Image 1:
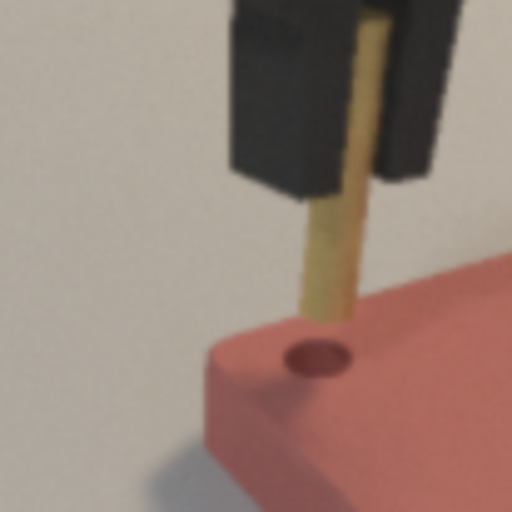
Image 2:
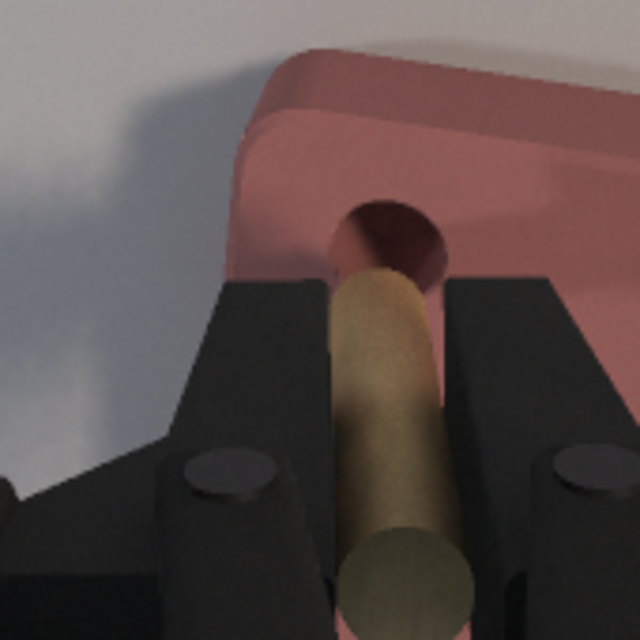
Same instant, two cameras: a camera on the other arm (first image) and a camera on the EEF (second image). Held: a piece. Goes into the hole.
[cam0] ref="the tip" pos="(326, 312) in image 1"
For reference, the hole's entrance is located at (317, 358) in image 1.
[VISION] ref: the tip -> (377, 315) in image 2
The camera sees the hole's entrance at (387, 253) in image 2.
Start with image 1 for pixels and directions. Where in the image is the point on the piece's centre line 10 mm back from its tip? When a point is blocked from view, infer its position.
(334, 241)
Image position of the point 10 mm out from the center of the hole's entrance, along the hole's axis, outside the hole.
(322, 295)
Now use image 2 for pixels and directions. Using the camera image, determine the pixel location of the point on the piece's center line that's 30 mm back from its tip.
(396, 507)
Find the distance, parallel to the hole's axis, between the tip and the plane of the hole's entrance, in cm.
0.79 cm
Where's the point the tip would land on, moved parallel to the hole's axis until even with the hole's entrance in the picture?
(387, 266)
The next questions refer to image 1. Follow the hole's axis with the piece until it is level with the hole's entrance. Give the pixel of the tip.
(322, 361)
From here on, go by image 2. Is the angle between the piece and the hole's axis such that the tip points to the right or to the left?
left
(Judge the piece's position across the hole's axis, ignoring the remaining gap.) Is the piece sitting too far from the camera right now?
Yes
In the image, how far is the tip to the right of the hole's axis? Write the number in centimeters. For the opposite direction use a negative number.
0.03
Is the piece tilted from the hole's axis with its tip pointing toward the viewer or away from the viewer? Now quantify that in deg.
away, 10°
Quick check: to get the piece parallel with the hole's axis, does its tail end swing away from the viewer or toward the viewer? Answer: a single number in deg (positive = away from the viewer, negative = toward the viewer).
10
